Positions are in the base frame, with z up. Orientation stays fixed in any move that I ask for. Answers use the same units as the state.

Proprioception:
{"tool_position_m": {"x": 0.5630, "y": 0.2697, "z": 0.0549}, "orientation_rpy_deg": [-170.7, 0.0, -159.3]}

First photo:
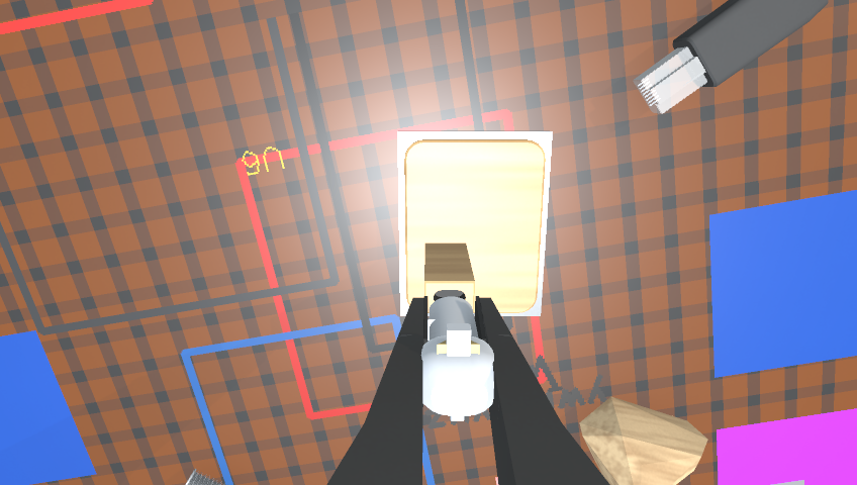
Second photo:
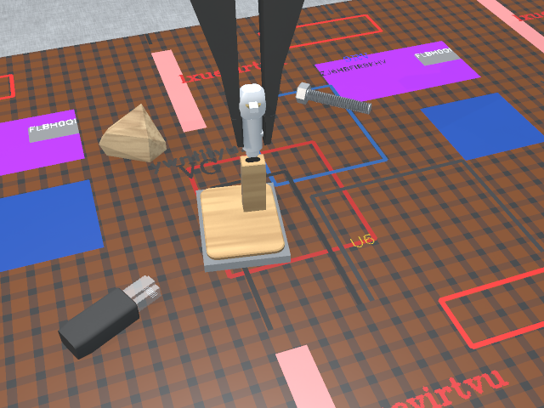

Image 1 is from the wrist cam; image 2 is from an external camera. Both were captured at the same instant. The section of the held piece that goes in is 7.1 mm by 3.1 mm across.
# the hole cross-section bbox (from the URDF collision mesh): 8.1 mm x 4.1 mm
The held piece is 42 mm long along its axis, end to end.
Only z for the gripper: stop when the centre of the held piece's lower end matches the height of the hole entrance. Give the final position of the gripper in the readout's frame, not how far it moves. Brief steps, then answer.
Now at {"x": 0.5630, "y": 0.2697, "z": 0.0549}
Move by {"x": 0.0000, "y": 0.0000, "z": -0.0026}
x: 0.5630 + 0.0000 = 0.5630
y: 0.2697 + 0.0000 = 0.2697
z: 0.0549 - 0.0026 = 0.0523
So: {"x": 0.5630, "y": 0.2697, "z": 0.0523}
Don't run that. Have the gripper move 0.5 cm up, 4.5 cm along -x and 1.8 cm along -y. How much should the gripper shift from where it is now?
{"x": -0.0450, "y": -0.0180, "z": 0.0050}
